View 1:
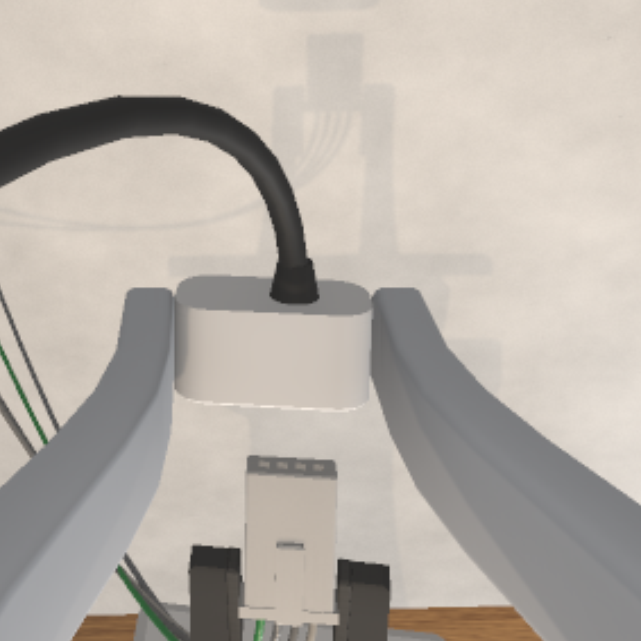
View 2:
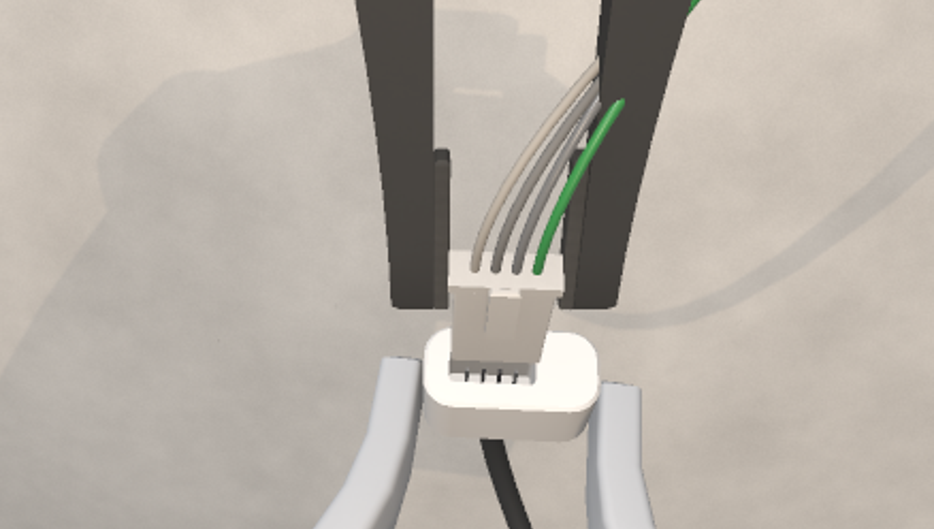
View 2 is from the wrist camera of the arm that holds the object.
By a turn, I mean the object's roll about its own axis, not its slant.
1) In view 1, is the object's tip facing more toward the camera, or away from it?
Toward
